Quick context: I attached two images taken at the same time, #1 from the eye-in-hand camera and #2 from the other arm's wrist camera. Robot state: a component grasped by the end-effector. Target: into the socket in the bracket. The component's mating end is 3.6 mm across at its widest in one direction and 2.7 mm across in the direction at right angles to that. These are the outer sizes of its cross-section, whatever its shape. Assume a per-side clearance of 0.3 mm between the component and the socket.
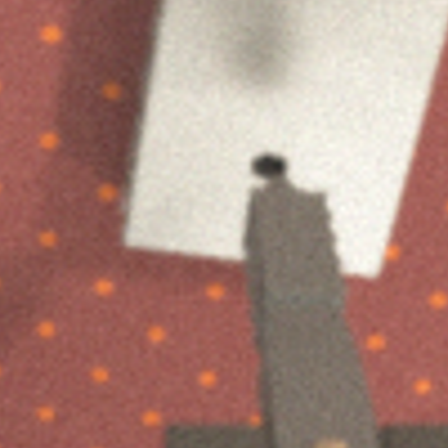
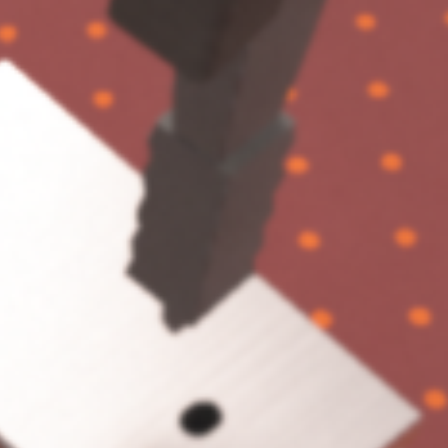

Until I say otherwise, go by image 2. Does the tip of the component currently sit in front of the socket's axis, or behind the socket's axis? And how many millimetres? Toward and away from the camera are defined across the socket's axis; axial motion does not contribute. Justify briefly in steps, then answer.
Image 2: tip at [175, 327], socket at [200, 418]
Image 1: tip at [278, 180], socket at [269, 166]
Let g be the gap along the axis, d the offset away from image 2's camera, and s the offset to the right in image 2
s ≈ -3.9 mm
In image 2 it looks 7.0 mm out along the axis: 0.56 g + 0.83 d + 0.02 s = 7.0
In image 1 it looks 1.5 mm out along the axis: 0.53 g - 0.26 d + 0.81 s = 1.5
Solving: g = 9.7 mm, d = 2.0 mm
Final answer: behind, 2.0 mm

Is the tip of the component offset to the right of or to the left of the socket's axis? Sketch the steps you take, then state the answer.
Tip at [175, 327], socket at [200, 418]
Gap along the axis ≈ 9.7 mm
Pushed straight in, it lands at [162, 392]
Its miss has a component of 43.2 px to the left
Scale that way ≈ 11.07 px/mm
Offset = 43.2 / 11.07 = 3.9 mm
Final answer: left

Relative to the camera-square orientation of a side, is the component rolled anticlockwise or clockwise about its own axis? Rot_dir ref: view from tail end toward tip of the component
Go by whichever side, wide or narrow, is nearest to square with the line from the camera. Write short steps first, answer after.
Across its tip, its midline runs from [170, 323] to [181, 332]
Square to the camera, that would run from [168, 326] to [182, 329]
So it's rolled about 31° clockwise
Final answer: clockwise
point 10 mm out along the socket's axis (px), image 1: [276, 216]
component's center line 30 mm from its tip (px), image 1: [306, 365]
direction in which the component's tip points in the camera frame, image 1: [-0.01, -0.55, 0.84]
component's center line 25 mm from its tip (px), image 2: [227, 115]
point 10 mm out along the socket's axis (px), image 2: [217, 353]
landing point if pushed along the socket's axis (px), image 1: [271, 133]
